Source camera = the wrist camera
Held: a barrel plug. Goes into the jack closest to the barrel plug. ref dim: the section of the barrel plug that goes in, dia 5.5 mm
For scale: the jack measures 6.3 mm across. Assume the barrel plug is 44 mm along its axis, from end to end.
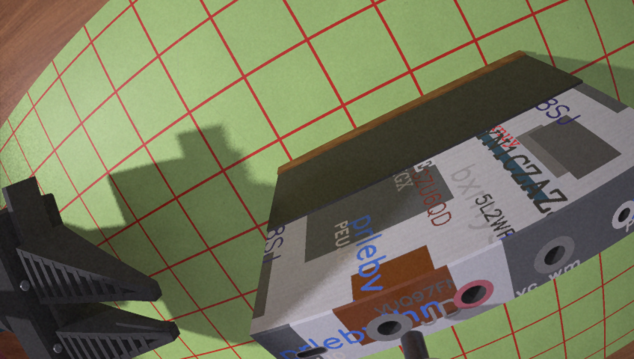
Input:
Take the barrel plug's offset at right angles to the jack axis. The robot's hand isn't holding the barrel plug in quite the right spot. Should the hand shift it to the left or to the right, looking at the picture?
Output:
It should shift it to the left.
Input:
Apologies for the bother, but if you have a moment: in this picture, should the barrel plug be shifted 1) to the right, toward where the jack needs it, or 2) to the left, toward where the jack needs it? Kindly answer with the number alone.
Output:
2
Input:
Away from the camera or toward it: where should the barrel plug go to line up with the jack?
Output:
Away from it
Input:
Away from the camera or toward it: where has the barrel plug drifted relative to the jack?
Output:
Toward it
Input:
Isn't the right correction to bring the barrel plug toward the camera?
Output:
No
